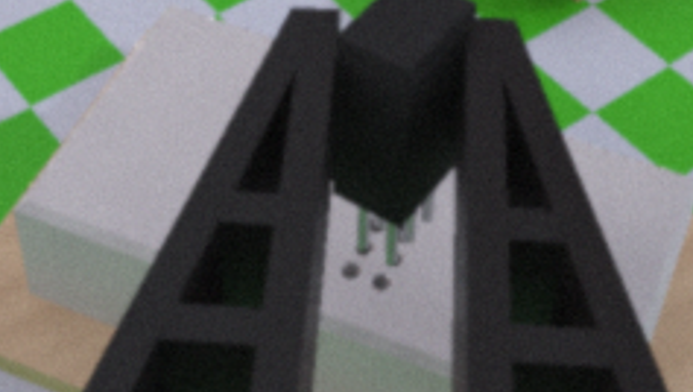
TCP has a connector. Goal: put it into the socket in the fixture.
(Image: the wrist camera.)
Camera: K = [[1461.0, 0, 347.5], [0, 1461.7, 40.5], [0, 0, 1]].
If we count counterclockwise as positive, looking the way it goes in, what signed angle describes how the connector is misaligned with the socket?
-12°
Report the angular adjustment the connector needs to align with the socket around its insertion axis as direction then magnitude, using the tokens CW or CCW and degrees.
CCW 12
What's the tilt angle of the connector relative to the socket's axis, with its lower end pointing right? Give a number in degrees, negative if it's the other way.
2
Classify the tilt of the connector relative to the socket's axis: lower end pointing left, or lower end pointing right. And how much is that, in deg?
2° right
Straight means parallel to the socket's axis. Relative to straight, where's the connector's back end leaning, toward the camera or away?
It's leaning away from the camera.
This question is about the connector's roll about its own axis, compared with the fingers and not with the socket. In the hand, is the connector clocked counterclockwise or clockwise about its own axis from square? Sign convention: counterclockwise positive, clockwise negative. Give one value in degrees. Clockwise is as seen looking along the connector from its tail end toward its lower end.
-31
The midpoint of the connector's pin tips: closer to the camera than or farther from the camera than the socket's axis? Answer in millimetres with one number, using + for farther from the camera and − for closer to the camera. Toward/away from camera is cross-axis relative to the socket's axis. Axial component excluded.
-2.2
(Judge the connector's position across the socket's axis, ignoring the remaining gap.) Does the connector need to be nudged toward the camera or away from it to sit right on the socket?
Away from it
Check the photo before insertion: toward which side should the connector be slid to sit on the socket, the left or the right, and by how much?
The left, 1.5 mm
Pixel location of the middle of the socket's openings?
[378, 252]
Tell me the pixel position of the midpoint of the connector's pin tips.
[394, 231]
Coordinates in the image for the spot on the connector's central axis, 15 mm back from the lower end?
[400, 130]
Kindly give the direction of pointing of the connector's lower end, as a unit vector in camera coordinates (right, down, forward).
[-0.02, 0.75, 0.66]
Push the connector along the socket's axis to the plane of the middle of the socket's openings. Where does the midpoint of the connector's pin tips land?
[391, 269]
